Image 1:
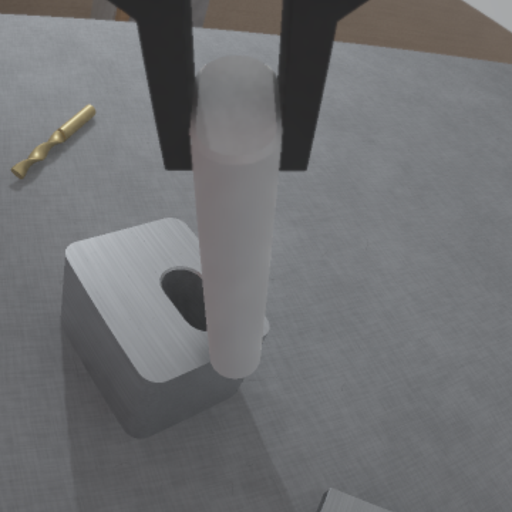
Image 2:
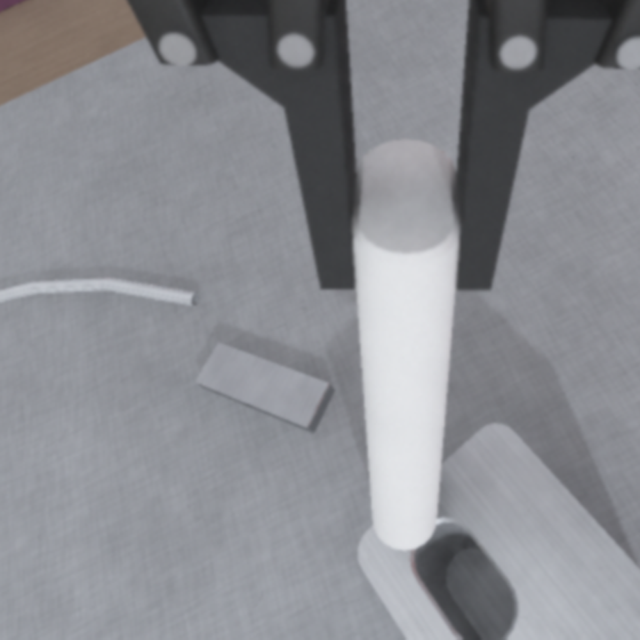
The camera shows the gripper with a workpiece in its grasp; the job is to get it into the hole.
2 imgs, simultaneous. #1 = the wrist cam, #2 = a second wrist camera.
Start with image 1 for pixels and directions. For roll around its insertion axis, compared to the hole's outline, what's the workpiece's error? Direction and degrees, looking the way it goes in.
Clockwise 36°

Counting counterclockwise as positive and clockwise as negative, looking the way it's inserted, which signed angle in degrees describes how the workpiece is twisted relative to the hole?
-36°

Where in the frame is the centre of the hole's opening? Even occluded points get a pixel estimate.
(195, 297)

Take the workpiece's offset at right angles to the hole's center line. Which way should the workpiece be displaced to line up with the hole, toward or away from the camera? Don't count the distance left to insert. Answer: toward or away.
away

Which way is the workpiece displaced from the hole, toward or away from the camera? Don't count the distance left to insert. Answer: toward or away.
toward

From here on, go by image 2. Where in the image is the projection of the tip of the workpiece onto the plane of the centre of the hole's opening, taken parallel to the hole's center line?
(410, 497)

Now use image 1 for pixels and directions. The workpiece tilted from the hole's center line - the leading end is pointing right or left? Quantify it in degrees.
11° right

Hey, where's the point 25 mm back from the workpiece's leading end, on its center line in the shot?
(235, 307)

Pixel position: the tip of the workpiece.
(235, 337)

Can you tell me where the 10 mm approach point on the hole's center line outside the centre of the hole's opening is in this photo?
(200, 282)

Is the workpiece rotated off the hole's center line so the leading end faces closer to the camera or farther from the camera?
farther

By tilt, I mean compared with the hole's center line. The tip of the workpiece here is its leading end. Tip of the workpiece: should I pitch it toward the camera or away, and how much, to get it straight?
Toward, 16°

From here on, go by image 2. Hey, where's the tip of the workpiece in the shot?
(404, 491)

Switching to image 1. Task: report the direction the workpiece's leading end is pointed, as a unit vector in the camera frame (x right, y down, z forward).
[-0.01, 0.74, 0.67]

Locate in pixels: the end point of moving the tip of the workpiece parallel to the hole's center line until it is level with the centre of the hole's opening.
(230, 348)

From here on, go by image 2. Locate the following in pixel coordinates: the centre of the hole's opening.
(462, 580)

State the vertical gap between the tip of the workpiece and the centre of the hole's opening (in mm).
7.4

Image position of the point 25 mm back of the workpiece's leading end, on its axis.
(405, 449)
